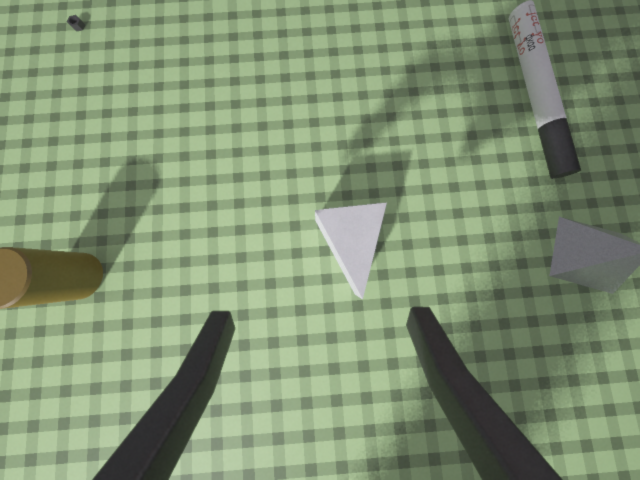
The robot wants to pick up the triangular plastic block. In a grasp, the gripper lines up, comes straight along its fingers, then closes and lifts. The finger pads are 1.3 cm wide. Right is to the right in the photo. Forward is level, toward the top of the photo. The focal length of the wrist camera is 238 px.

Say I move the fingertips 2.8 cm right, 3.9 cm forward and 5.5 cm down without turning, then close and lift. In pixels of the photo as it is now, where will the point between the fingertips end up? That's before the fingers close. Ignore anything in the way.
[361, 242]

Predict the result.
It's held firmly, and lifts cleanly.

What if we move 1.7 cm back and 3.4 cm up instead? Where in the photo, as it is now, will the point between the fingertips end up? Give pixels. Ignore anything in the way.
[321, 410]

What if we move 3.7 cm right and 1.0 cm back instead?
[409, 344]

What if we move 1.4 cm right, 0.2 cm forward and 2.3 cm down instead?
[347, 305]

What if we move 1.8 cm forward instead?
[320, 276]
